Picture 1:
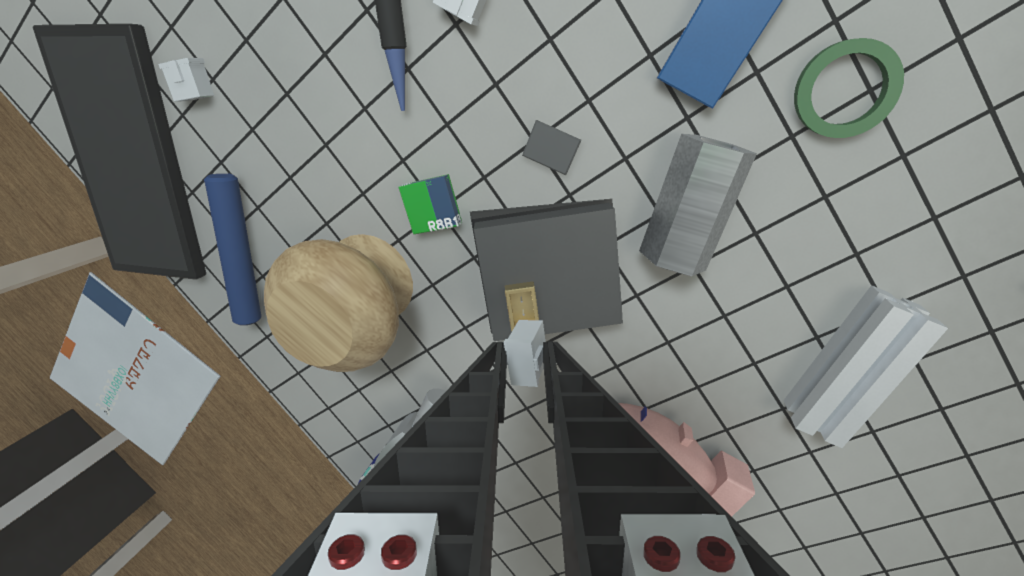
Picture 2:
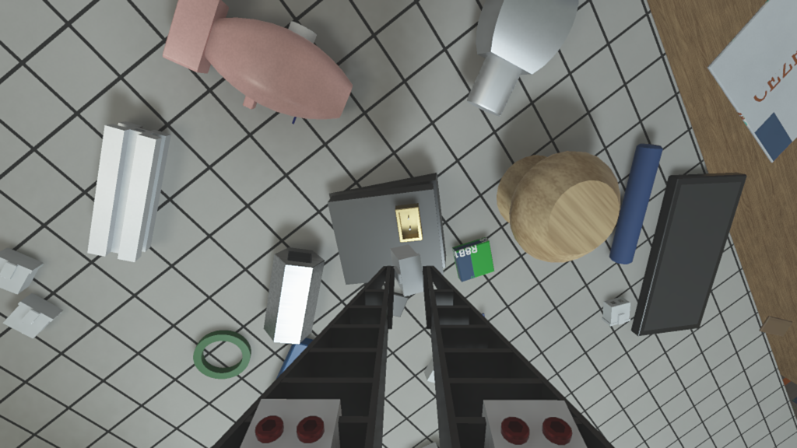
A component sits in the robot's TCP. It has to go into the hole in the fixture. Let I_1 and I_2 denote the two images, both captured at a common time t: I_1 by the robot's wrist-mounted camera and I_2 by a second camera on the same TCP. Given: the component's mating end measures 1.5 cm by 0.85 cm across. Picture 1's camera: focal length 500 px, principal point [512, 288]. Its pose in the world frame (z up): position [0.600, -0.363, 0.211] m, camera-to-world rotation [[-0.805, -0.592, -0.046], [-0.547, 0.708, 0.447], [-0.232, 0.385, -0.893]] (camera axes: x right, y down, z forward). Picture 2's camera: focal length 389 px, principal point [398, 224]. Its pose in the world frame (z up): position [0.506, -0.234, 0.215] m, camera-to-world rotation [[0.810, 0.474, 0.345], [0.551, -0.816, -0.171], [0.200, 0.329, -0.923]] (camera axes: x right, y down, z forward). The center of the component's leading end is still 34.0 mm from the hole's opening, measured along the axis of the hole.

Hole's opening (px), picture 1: [522, 309]
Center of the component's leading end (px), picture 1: [533, 338]
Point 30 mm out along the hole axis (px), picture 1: [526, 343]
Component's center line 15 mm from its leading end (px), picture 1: [521, 362]
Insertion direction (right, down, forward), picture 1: [-0.02, -0.36, 0.93]
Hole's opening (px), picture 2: [409, 225]
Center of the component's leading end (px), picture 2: [401, 261]
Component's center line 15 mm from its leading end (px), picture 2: [411, 274]
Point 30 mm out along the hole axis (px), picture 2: [407, 250]
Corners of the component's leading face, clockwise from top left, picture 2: [389, 248], [408, 244], [412, 274], [394, 279]
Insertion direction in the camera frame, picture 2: [0.05, -0.37, 0.93]
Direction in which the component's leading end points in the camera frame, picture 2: [-0.26, -0.27, 0.93]
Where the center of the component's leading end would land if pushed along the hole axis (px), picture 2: [404, 232]
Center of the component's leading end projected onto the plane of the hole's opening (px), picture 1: [528, 301]

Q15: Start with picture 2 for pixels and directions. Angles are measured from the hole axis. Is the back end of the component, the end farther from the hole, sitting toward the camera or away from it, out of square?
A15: Toward the camera

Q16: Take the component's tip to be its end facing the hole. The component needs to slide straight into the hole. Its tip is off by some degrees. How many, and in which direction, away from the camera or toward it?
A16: 7 degrees, away from the camera.

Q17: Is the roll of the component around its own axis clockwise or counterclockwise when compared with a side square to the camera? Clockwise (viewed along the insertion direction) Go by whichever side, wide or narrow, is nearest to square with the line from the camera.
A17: Clockwise

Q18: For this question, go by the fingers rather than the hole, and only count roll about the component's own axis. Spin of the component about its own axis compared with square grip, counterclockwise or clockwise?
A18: Counterclockwise

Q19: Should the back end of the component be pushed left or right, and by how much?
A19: Left, 18°

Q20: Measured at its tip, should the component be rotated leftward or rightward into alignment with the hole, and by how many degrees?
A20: Rightward, 18°

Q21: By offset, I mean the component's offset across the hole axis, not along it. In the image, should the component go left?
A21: No

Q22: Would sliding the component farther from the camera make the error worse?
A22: Yes

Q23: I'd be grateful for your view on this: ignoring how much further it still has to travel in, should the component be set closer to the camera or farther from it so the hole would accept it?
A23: closer

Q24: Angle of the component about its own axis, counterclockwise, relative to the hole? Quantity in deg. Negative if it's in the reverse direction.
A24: 0

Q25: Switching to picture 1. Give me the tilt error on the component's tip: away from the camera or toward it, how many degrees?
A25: Toward the camera, 3°

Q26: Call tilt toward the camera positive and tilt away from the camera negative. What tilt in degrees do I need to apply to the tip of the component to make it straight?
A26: -3°
